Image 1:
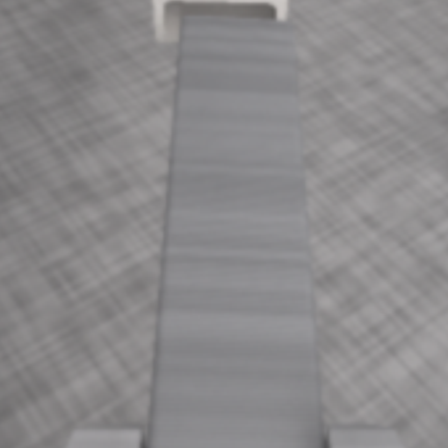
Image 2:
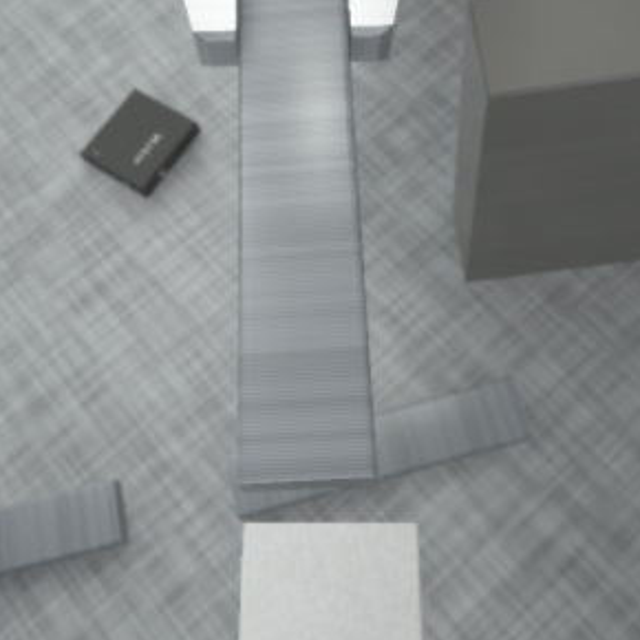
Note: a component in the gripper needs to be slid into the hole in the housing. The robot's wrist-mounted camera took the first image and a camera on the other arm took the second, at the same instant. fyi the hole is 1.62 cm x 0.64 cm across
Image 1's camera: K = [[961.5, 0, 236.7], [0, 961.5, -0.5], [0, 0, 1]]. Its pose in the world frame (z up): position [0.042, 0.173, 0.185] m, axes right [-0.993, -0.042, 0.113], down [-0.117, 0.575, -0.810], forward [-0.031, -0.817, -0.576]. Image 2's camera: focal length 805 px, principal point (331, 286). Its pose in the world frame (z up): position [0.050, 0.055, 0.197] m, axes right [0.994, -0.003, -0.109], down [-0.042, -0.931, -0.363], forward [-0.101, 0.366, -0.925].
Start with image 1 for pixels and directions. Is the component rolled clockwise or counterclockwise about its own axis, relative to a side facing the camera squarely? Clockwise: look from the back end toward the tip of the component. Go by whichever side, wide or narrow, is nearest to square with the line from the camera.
clockwise

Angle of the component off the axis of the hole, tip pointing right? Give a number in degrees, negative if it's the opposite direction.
-2

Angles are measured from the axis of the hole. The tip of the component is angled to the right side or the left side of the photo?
It is angled to the left side.

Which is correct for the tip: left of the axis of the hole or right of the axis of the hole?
right

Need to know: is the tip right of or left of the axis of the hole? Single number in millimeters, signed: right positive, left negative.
+2.4

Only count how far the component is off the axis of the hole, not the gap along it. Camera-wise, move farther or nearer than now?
Farther

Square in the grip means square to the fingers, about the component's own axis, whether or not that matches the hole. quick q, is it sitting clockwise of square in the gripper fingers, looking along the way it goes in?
yes

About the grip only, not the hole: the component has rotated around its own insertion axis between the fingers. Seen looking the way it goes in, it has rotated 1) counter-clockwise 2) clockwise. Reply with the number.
2

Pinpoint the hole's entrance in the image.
(220, 19)

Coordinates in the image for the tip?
(236, 34)

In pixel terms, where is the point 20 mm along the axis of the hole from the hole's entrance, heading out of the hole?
(210, 116)

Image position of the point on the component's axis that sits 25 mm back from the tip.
(235, 167)

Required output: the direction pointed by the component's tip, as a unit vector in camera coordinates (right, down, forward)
[0.00, -0.59, 0.80]

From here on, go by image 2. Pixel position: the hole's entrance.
(331, 527)

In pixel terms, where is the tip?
(308, 484)

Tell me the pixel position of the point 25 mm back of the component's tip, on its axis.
(302, 281)

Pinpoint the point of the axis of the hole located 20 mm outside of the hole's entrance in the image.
(331, 356)

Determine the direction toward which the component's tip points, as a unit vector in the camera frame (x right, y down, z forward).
[0.04, 0.92, -0.39]

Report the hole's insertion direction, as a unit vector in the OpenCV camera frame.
[0.00, 0.92, -0.39]

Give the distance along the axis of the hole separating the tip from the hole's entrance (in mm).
4.5

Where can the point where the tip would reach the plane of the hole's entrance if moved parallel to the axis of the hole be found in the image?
(308, 526)

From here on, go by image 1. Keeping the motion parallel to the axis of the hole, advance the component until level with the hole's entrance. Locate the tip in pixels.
(237, 14)

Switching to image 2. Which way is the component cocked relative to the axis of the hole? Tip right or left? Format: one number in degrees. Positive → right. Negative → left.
+3
